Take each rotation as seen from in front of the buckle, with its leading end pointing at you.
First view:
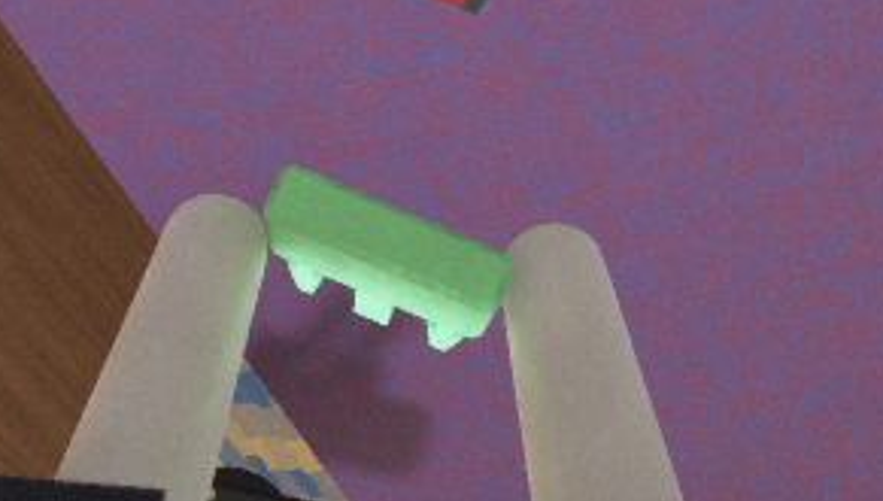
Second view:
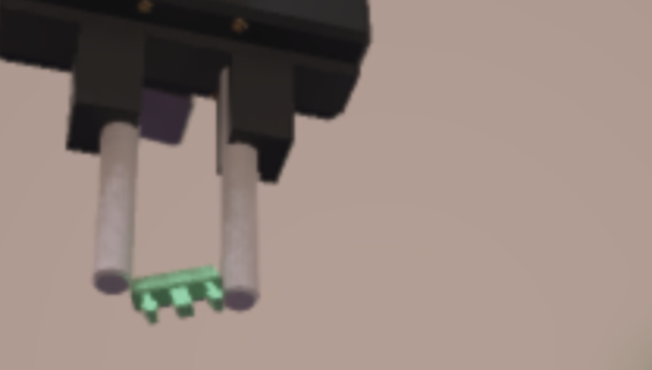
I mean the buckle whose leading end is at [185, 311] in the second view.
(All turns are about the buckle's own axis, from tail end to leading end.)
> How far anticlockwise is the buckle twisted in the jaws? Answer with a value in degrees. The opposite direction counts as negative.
18
